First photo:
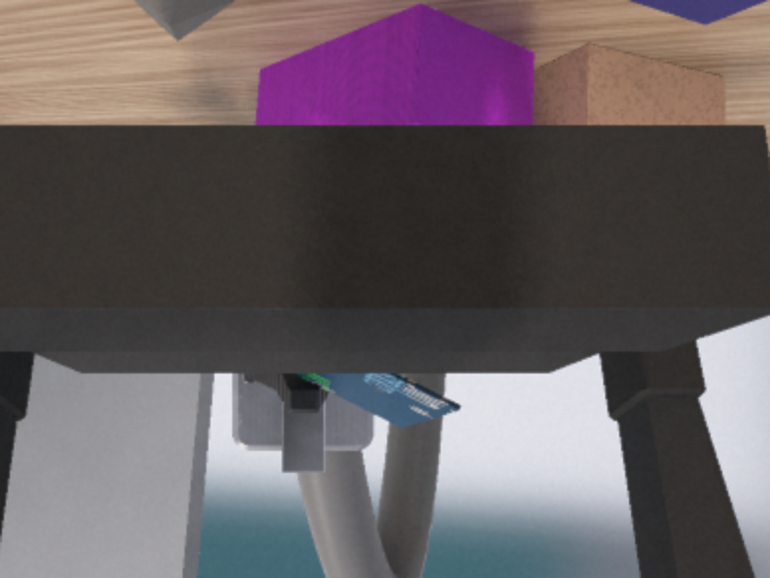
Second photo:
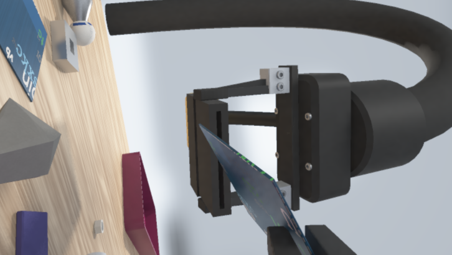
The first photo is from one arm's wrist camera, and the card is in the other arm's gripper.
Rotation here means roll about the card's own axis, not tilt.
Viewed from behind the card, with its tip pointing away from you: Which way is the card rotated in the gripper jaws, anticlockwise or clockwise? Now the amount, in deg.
anticlockwise, 27°
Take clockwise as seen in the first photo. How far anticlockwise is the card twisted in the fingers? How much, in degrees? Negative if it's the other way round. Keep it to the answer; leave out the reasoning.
-27
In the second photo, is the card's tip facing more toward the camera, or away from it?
away
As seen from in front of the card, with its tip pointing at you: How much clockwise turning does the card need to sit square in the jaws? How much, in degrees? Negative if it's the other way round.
-27
